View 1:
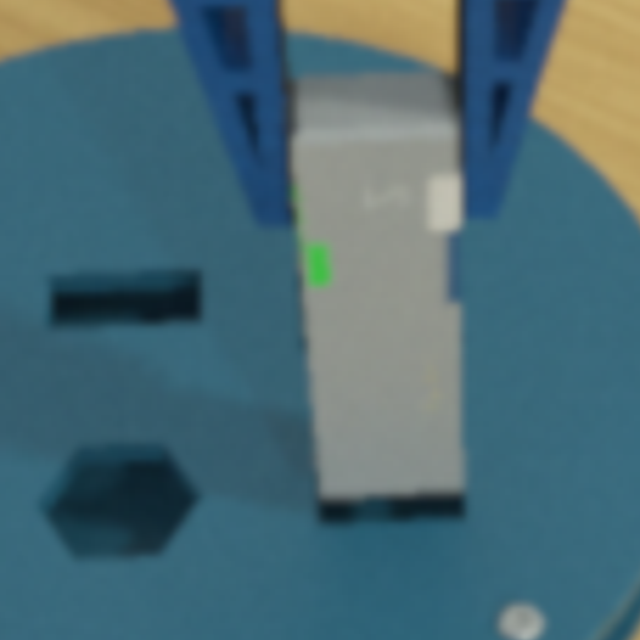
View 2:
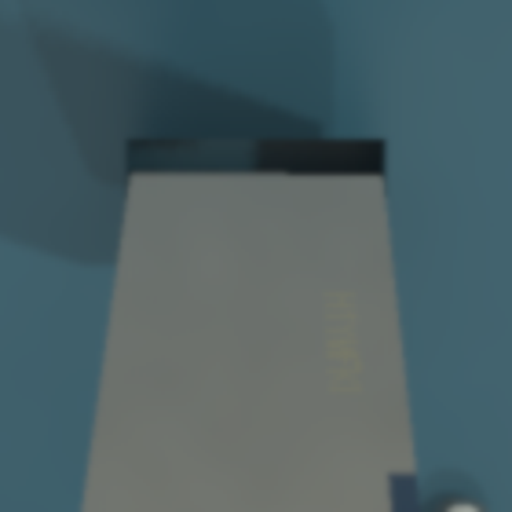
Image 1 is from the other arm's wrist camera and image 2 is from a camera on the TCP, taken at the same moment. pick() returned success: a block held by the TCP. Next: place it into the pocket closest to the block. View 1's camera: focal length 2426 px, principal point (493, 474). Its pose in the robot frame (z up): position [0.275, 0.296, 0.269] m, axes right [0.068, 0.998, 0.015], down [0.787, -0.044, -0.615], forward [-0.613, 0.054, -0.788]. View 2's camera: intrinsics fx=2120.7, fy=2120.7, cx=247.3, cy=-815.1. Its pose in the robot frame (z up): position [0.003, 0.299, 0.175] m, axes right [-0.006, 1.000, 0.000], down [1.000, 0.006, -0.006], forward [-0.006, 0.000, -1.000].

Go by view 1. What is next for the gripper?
It's lined up and straight, so slide it straight in.
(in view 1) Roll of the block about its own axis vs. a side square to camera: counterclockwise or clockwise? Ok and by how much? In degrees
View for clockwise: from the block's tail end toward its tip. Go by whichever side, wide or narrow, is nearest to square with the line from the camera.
0.6° counterclockwise
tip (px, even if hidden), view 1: (389, 467)
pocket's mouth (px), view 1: (390, 486)
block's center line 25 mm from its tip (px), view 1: (383, 341)
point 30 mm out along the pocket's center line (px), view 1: (386, 336)
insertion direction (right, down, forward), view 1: [-0.02, 0.61, 0.79]
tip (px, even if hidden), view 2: (256, 239)
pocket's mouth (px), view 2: (256, 216)
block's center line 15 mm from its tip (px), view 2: (255, 351)
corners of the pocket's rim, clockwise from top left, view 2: (126, 138), (386, 138), (386, 293), (126, 293)
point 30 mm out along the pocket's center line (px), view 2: (258, 454)
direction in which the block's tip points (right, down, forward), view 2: [0.01, 0.01, 1.00]
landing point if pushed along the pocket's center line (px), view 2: (256, 213)
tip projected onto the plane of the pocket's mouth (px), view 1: (390, 485)
